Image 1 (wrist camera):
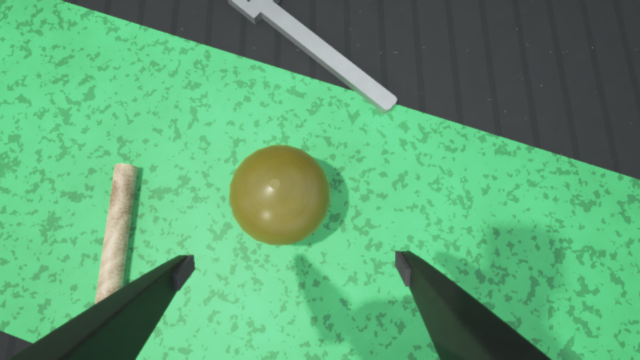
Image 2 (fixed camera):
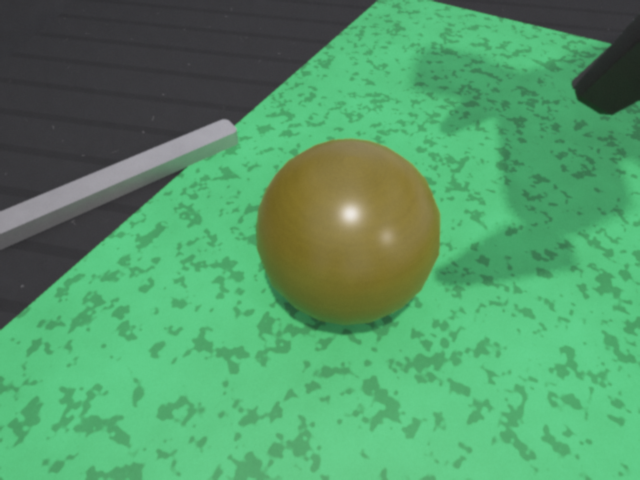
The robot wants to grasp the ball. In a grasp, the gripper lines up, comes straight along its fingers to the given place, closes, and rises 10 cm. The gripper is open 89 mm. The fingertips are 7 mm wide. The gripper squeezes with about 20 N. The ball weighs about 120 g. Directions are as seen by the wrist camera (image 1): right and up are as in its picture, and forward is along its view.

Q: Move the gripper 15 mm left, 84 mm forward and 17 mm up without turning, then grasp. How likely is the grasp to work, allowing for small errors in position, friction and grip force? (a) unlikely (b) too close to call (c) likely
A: c

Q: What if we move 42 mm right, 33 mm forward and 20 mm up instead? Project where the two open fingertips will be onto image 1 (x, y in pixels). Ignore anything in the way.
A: [295, 209] and [459, 206]

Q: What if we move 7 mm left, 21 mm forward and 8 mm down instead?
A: [195, 268] and [371, 265]

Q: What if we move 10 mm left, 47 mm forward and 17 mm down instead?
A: [207, 272] and [360, 269]

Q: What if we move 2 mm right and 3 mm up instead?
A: [199, 255] and [398, 252]
